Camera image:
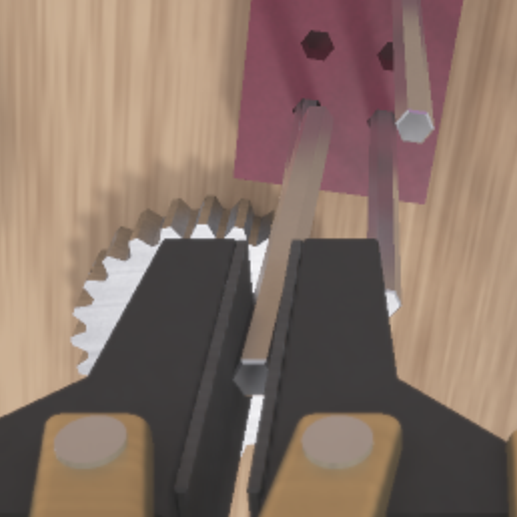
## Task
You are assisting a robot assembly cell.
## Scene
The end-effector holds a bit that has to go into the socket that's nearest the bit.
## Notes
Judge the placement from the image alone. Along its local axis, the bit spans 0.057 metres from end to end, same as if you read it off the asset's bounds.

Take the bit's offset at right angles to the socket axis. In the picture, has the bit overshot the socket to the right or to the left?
It has overshot to the right.
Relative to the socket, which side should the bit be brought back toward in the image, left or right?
Left
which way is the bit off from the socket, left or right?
right
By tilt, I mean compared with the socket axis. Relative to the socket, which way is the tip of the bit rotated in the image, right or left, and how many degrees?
Right, 2 degrees
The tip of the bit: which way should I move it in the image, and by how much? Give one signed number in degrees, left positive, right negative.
2°
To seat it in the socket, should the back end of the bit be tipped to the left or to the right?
right
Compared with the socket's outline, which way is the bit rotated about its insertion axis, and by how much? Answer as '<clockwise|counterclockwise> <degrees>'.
counterclockwise 10
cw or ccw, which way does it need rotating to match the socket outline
cw
